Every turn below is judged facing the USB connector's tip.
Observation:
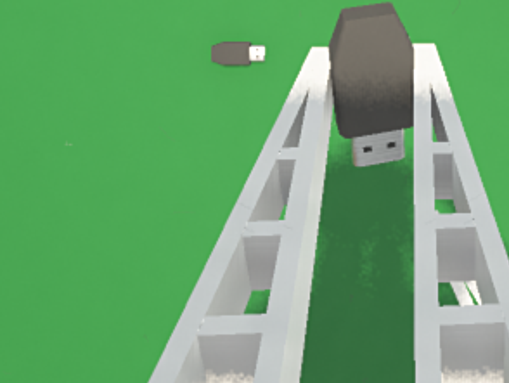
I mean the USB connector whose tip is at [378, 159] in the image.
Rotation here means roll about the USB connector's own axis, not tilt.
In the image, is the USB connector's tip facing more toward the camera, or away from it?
Away
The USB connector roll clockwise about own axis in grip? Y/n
Yes
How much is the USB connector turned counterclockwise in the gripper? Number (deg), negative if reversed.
-13
